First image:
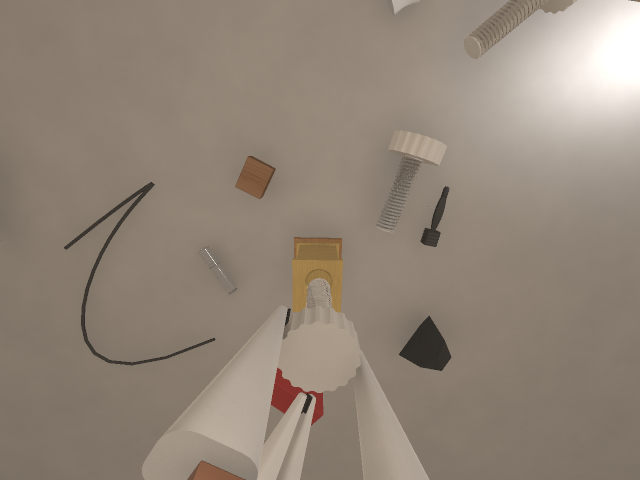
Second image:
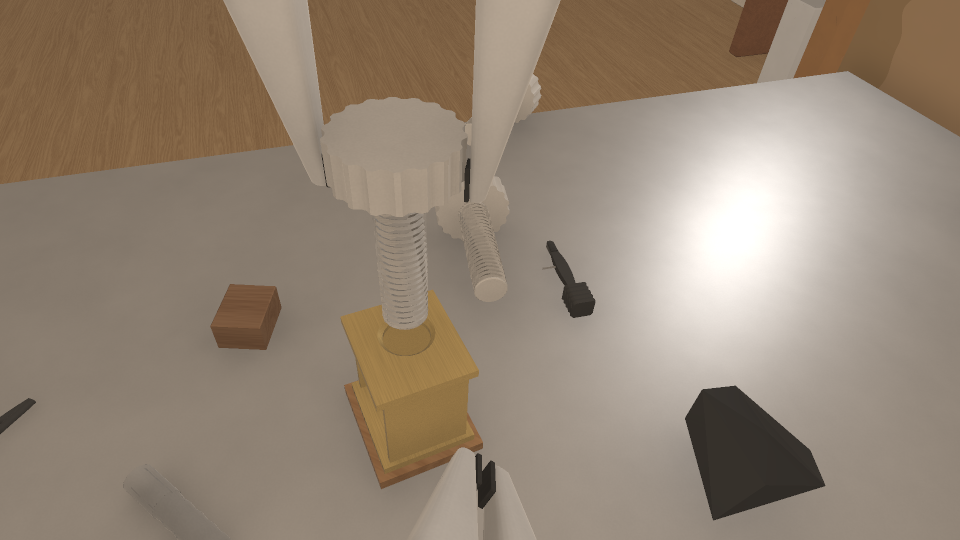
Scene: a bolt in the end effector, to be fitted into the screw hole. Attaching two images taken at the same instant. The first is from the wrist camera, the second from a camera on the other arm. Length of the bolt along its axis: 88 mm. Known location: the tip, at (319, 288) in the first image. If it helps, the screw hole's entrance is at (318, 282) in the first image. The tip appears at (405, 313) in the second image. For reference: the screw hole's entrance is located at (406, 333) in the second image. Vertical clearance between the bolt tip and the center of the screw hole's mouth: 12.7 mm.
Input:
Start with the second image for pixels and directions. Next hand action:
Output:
It's lined up and straight, so push it straight in.
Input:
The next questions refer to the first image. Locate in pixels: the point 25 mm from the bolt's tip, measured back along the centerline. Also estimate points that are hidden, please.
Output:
(318, 302)
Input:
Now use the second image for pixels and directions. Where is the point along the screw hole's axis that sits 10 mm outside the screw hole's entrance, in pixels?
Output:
(405, 318)
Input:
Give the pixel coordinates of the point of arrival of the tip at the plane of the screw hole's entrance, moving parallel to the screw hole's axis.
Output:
(406, 333)
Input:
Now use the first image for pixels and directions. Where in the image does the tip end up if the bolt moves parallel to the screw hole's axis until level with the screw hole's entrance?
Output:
(319, 281)
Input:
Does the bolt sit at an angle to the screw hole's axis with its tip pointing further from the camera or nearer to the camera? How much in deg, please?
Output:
0°
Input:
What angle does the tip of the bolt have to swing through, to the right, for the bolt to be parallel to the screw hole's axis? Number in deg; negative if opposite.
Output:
0
